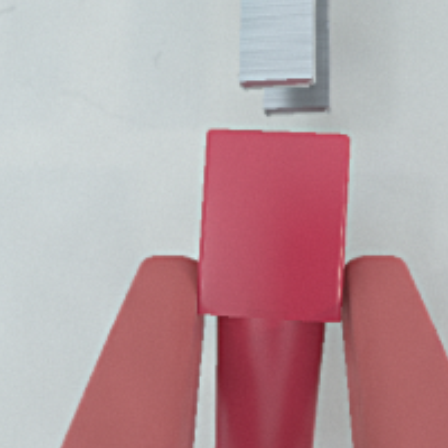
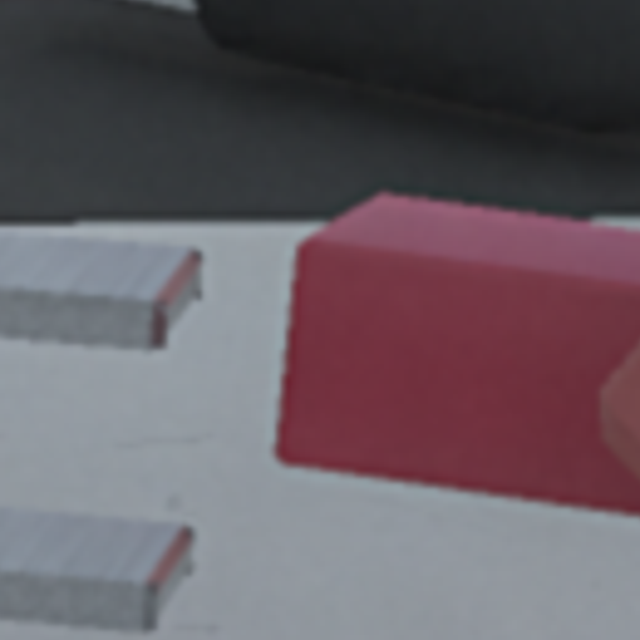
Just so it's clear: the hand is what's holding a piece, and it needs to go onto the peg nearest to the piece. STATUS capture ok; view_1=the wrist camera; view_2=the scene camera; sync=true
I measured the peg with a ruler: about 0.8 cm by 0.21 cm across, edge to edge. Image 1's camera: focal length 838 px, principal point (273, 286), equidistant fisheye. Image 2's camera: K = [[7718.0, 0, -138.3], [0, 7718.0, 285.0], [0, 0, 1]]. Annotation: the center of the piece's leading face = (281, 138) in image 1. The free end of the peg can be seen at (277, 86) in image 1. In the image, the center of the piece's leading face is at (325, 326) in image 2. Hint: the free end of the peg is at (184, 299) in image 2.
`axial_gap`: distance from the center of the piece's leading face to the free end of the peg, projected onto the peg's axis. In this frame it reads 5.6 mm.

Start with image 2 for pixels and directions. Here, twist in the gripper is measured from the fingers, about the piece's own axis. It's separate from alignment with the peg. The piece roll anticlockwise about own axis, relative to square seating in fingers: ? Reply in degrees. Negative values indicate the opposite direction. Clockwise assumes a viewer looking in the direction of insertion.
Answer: 5
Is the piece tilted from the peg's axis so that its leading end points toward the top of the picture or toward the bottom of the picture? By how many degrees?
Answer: up, 3°
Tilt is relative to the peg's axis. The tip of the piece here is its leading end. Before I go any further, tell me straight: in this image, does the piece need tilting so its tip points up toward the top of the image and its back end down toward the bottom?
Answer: No
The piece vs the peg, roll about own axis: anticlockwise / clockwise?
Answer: clockwise
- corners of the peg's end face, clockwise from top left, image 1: (239, 86), (311, 82), (314, 87), (244, 91)
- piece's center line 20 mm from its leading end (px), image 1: (270, 325)
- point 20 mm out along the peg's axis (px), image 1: (274, 271)
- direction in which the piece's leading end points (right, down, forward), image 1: [0.06, -1.00, 0.00]
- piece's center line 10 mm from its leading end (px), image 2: (574, 361)
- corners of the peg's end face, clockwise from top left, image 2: (205, 249), (203, 297), (163, 351), (165, 302)
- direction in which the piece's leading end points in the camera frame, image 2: [-0.96, -0.14, 0.26]
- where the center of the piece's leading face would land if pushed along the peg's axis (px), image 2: (185, 314)
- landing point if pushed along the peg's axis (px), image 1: (281, 88)
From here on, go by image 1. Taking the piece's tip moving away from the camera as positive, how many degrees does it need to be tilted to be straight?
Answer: 3°
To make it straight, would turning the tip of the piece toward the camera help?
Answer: No
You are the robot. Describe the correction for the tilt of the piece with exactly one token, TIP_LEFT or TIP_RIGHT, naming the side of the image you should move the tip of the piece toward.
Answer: TIP_LEFT
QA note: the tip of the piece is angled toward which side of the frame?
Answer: Right
